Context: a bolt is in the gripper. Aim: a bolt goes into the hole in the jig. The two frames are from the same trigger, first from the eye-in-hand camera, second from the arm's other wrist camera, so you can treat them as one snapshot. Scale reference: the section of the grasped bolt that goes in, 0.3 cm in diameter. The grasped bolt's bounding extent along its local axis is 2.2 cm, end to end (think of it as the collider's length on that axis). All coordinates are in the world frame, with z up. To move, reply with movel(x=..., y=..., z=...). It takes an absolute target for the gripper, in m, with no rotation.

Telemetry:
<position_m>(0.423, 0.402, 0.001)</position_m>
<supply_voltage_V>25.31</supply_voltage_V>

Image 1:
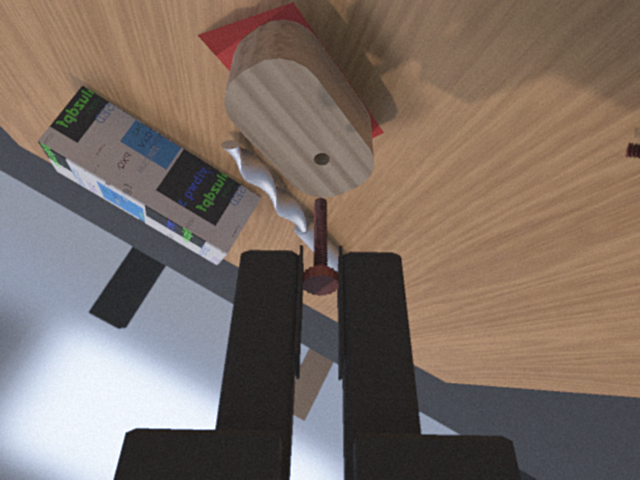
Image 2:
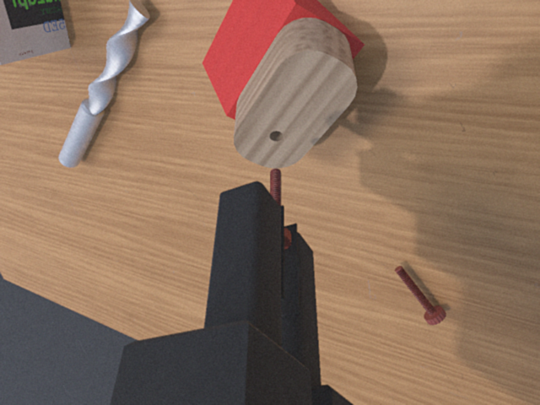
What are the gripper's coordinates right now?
(0.423, 0.402, 0.001)
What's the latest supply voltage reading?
25.31 V
